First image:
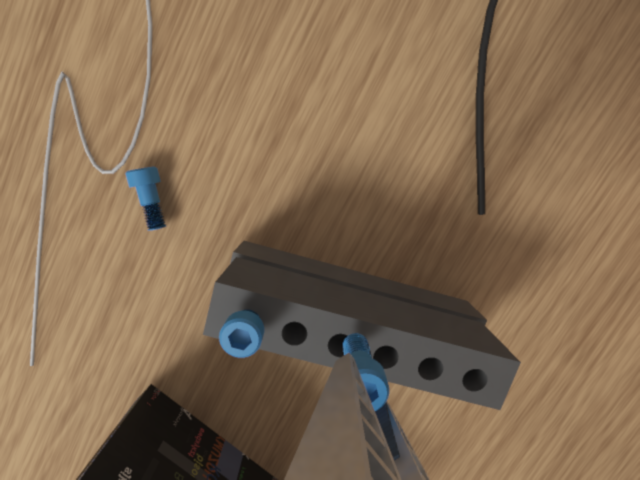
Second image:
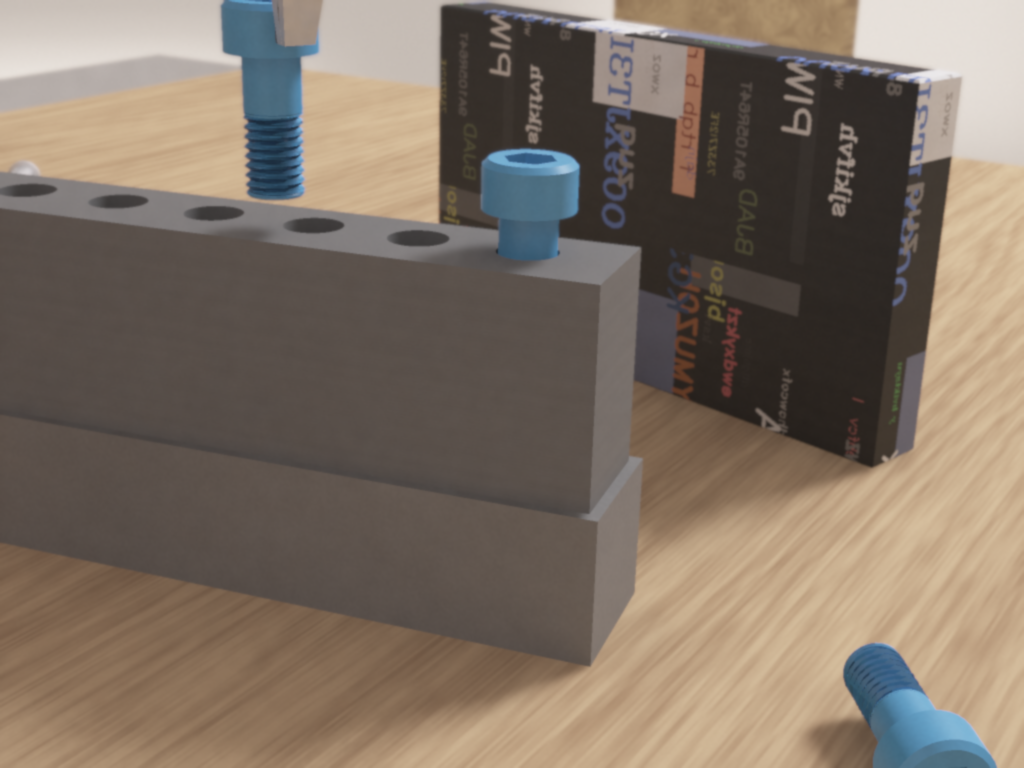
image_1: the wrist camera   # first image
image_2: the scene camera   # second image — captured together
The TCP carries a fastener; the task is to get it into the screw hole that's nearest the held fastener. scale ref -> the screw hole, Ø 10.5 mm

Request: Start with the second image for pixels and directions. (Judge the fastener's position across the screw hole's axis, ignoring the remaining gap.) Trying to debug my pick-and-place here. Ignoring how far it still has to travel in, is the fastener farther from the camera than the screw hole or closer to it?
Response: Closer
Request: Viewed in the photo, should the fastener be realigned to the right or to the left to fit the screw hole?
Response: Right
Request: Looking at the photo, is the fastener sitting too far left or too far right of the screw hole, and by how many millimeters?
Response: Too far left, 6.2 mm
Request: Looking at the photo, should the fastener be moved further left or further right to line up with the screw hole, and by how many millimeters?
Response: Further right, 6.2 mm
